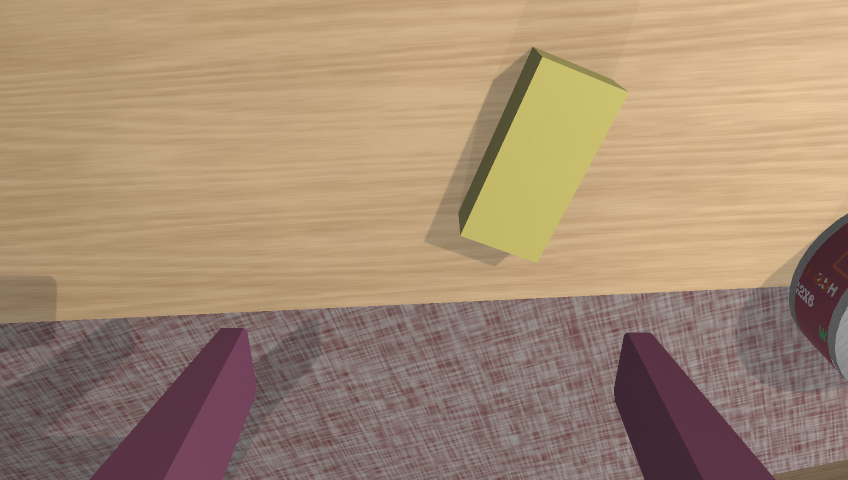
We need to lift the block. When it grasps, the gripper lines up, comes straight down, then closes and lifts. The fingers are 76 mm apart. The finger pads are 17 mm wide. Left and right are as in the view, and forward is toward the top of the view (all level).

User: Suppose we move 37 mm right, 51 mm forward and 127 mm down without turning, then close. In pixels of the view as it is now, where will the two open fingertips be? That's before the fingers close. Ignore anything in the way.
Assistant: [433, 25] and [644, 25]

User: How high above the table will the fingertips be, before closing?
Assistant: 7 mm

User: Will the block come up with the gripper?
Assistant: No.
